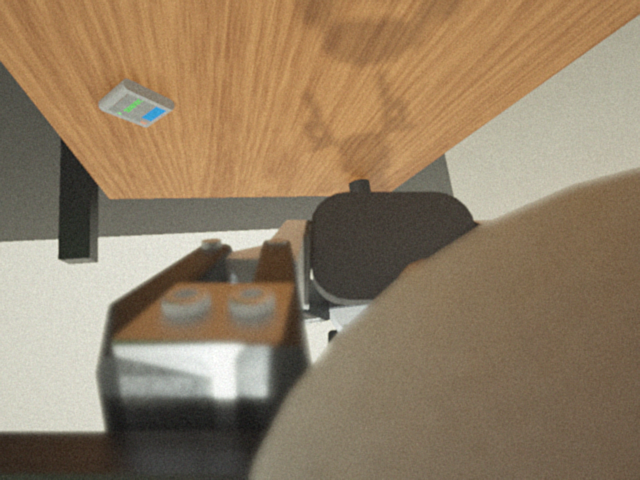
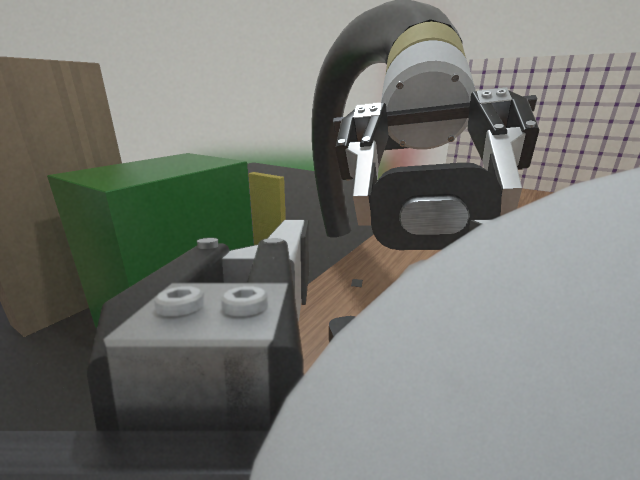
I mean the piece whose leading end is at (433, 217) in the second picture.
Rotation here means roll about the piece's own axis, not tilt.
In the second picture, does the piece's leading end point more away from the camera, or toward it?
toward
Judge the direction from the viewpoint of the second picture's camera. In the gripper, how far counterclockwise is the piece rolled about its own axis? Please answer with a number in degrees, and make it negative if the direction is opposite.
0.0
